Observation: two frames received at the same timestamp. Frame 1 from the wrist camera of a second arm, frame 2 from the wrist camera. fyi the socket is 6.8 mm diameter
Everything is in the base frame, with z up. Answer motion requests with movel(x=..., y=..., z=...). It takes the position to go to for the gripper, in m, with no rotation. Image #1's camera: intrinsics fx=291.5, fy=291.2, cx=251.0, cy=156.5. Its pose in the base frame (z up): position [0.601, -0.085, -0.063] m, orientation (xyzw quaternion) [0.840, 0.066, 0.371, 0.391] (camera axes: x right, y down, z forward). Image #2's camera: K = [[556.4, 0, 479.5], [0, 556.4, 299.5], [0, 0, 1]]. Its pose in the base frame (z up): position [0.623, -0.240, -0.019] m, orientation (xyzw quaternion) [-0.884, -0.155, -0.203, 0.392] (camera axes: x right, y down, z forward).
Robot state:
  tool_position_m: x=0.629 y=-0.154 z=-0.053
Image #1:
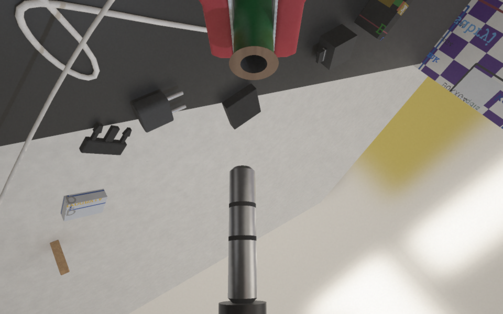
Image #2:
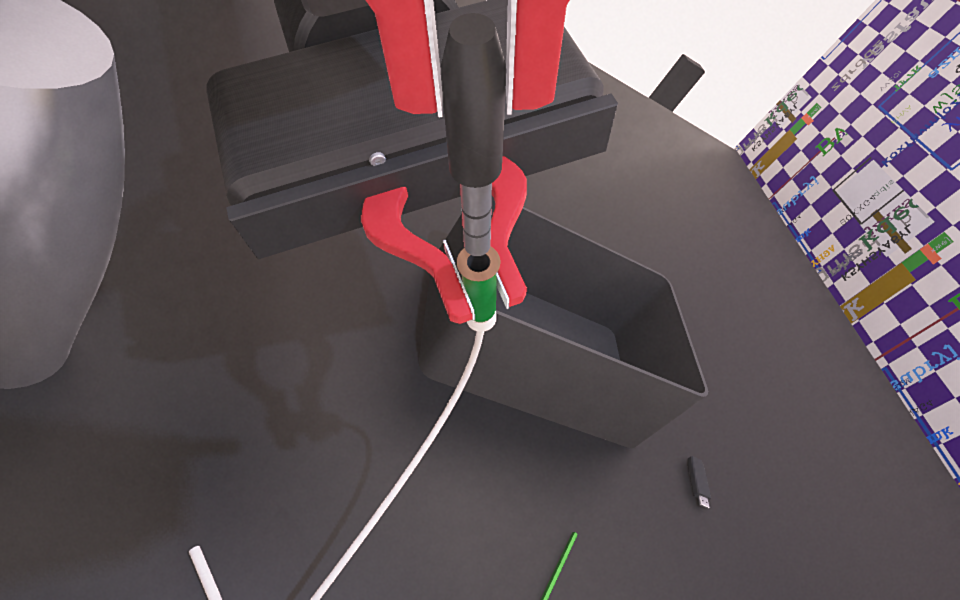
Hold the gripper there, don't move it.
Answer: movel(x=0.629, y=-0.154, z=-0.053)
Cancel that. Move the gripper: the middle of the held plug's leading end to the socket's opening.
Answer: movel(x=0.636, y=-0.135, z=-0.070)
